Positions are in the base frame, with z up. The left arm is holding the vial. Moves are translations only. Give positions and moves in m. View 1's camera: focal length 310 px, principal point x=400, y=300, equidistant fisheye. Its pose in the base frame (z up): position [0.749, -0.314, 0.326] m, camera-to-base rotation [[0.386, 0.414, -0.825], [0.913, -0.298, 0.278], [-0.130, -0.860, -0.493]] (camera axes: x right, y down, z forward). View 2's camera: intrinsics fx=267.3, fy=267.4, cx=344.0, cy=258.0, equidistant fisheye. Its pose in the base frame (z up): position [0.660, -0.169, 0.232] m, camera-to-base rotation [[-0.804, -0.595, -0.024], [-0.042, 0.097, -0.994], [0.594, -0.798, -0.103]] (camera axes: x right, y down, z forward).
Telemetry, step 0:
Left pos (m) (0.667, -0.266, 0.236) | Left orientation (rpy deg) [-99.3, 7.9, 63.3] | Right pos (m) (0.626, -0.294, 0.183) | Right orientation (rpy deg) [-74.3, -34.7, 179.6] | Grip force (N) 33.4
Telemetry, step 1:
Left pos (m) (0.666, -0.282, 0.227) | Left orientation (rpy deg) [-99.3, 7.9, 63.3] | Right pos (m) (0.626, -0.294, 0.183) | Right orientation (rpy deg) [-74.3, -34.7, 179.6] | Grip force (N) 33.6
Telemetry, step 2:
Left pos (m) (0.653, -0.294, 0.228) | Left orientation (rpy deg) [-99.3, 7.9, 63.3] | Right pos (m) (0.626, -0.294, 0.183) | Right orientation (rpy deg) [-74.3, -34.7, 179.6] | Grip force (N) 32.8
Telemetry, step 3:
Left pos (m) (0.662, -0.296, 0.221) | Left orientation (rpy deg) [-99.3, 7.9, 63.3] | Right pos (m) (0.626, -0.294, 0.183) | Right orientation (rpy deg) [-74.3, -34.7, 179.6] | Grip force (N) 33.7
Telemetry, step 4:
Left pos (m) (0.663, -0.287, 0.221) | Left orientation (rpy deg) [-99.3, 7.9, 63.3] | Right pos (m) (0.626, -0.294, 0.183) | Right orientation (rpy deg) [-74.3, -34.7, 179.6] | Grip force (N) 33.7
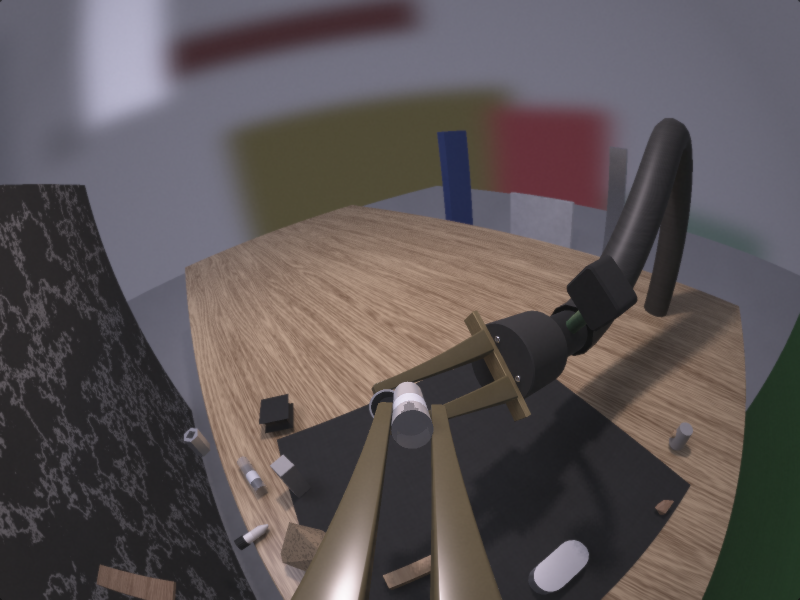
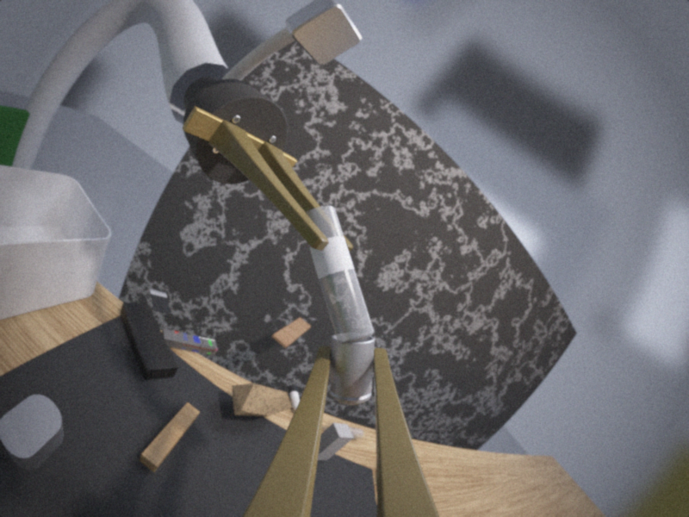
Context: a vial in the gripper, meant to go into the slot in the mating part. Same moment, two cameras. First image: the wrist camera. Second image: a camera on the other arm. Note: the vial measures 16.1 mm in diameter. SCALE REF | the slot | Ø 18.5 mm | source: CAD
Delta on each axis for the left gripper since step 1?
(-0.003, -0.005, -0.006)
